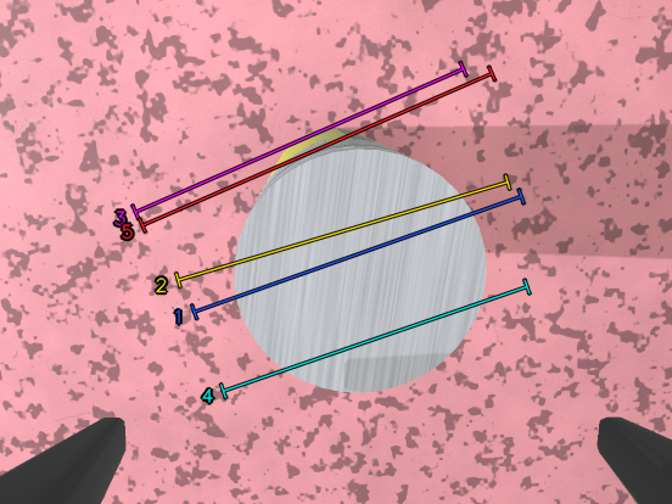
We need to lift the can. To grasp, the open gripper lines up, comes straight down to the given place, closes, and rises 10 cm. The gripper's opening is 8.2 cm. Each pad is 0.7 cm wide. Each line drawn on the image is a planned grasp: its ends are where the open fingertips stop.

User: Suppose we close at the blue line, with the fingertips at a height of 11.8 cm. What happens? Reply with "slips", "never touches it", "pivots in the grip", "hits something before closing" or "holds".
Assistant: holds
